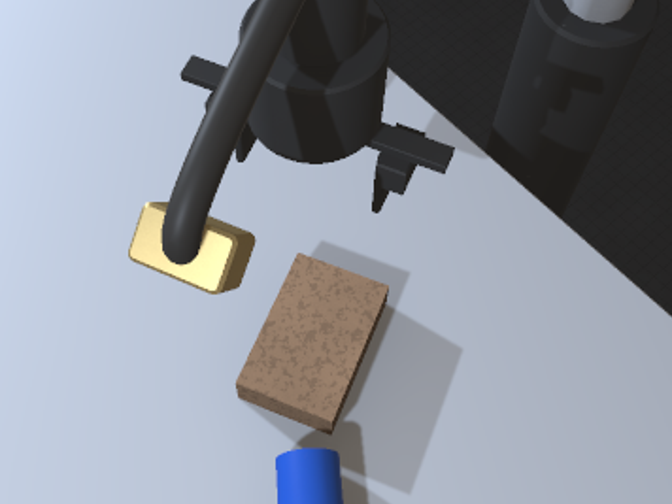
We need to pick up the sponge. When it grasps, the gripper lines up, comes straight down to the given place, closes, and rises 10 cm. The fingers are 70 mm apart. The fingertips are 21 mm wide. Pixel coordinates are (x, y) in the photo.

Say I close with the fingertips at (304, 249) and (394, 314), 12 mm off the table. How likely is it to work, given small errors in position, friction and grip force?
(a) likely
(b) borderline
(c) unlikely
b
